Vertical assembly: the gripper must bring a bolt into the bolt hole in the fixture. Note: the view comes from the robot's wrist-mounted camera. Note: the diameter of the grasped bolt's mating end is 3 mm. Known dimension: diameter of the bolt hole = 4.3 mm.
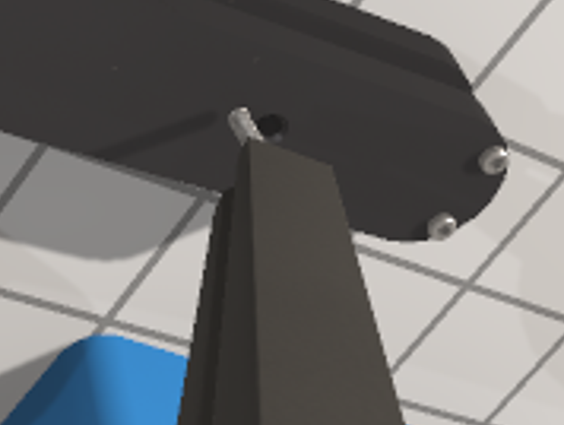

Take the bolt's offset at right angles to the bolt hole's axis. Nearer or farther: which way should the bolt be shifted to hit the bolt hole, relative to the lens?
Farther

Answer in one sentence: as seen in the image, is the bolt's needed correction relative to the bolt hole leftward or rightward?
Its needed correction is rightward.

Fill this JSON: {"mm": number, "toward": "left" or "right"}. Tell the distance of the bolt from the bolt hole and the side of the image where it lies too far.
{"mm": 3.5, "toward": "left"}
